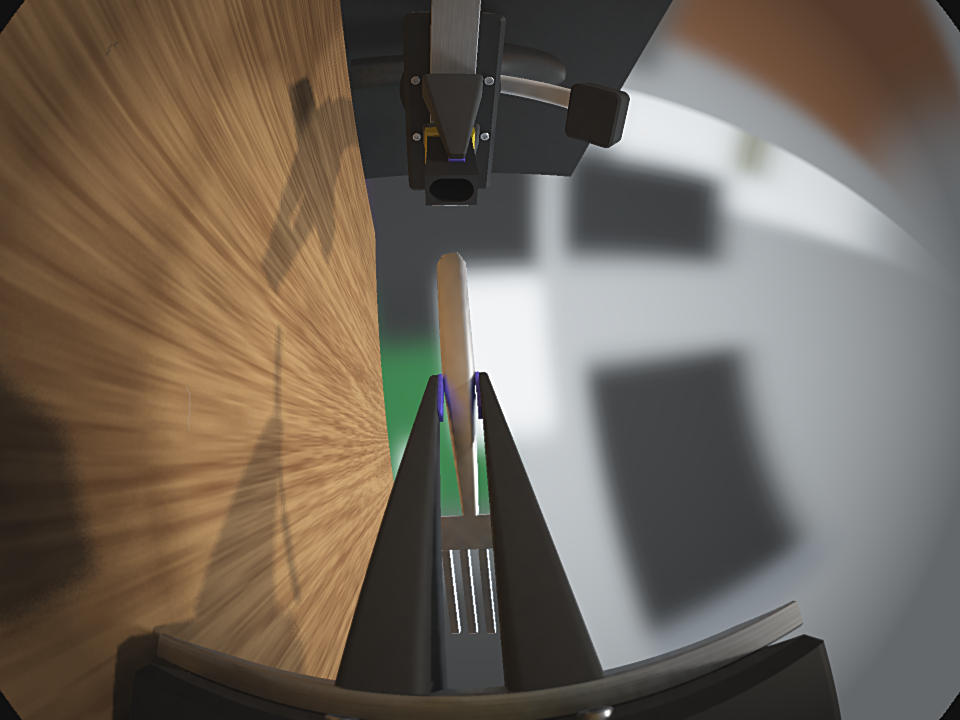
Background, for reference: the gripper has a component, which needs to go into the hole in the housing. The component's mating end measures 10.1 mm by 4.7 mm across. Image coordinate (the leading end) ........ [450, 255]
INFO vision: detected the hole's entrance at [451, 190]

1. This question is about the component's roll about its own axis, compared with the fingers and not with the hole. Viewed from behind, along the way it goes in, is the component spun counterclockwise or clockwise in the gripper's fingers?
counterclockwise
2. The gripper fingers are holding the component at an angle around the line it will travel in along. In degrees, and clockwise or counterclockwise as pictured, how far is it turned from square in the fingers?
10 degrees, counterclockwise
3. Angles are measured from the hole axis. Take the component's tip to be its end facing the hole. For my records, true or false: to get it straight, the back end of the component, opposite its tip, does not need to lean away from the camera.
True
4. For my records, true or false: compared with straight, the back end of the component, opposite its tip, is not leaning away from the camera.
False
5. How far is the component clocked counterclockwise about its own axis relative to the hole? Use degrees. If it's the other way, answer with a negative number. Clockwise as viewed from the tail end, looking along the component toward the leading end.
+15
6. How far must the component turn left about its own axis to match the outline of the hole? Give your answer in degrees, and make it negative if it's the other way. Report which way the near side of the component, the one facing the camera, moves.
-15
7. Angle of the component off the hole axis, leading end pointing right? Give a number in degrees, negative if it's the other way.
-1
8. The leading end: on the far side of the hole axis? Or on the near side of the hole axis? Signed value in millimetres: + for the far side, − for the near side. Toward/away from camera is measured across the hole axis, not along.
+20.6
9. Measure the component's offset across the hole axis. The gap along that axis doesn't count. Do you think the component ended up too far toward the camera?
No
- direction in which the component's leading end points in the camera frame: [-0.09, -0.96, 0.27]
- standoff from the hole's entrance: 8.6 mm
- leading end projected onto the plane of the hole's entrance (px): [449, 240]
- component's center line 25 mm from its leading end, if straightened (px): [452, 309]
